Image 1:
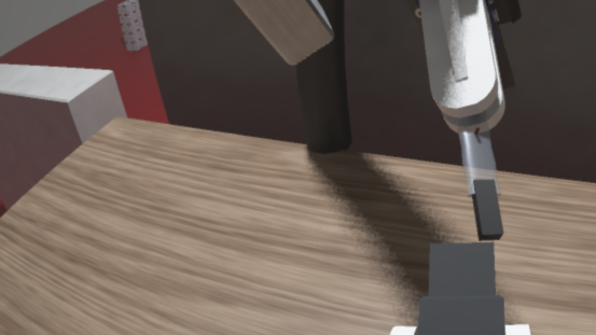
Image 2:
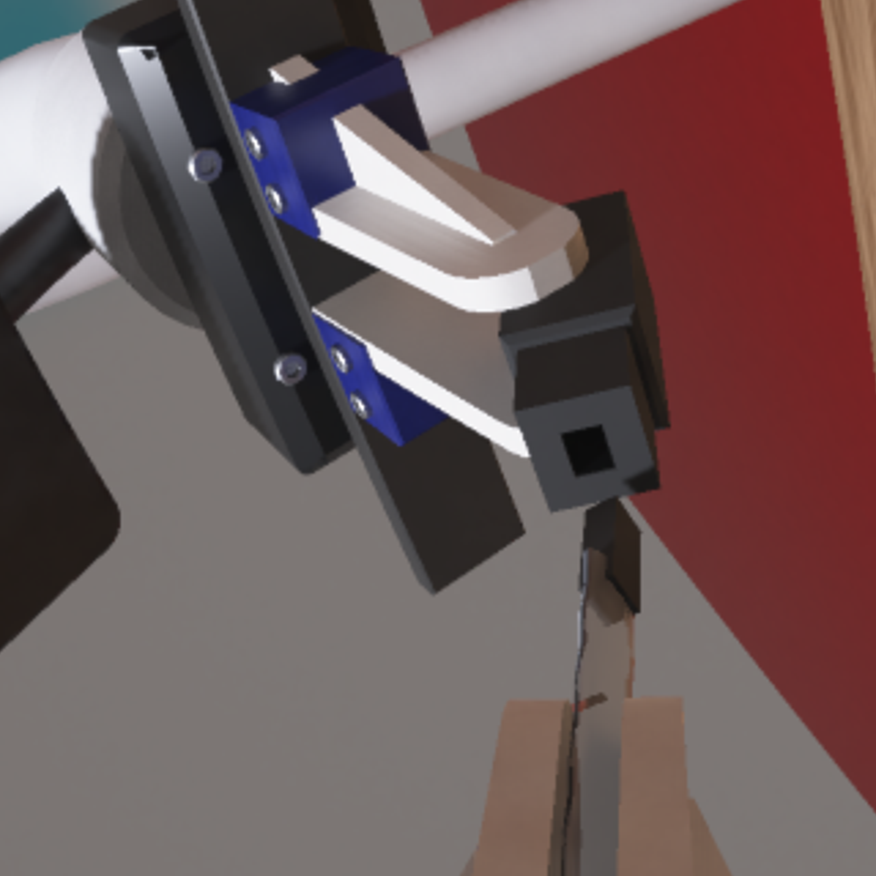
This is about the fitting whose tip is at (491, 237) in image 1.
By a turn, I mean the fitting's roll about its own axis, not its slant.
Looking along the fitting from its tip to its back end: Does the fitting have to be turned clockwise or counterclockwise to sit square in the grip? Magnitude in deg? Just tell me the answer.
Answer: counterclockwise, 26.9 degrees
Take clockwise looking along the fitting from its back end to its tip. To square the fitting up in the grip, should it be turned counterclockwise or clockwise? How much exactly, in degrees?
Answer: clockwise, 26.9 degrees
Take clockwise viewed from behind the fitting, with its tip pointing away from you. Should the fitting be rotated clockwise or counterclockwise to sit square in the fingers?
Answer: clockwise
